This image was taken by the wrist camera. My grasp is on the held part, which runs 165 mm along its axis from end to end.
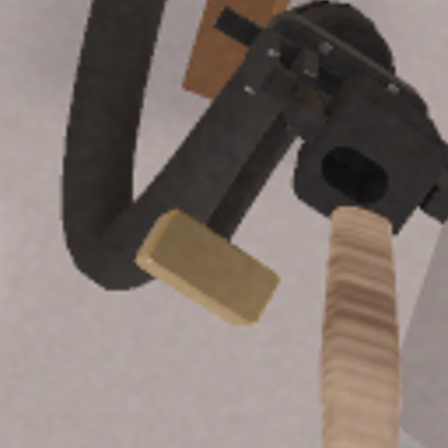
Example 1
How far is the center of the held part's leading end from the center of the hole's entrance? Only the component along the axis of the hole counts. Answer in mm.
Unclear from this far: probably 40 to 67 mm. A closer look would help.
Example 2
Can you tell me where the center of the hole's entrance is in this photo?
[355, 175]
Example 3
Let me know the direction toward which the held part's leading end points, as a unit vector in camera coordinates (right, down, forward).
[0.00, -0.56, 0.83]
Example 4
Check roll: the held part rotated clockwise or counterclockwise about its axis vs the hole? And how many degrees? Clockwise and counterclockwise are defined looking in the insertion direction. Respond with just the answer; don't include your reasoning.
14 deg counterclockwise
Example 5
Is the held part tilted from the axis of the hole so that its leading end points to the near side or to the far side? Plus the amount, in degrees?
8 deg to the near side
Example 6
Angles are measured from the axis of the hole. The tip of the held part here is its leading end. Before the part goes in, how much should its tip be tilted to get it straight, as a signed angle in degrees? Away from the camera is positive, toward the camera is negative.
+8°
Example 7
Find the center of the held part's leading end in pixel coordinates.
[362, 216]
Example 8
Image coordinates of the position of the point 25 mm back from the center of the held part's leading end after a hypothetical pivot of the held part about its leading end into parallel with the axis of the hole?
[364, 254]
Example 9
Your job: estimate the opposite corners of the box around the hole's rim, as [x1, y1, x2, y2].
[320, 146, 388, 203]
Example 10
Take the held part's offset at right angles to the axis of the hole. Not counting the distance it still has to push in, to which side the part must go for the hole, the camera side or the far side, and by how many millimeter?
To the far side, 6.4 mm.
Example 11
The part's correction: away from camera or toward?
Away from the camera.
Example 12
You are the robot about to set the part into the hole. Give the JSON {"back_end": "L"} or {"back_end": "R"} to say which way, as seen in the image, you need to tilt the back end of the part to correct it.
{"back_end": "R"}
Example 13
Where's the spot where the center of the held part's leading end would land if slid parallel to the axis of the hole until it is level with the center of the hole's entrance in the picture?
[358, 155]
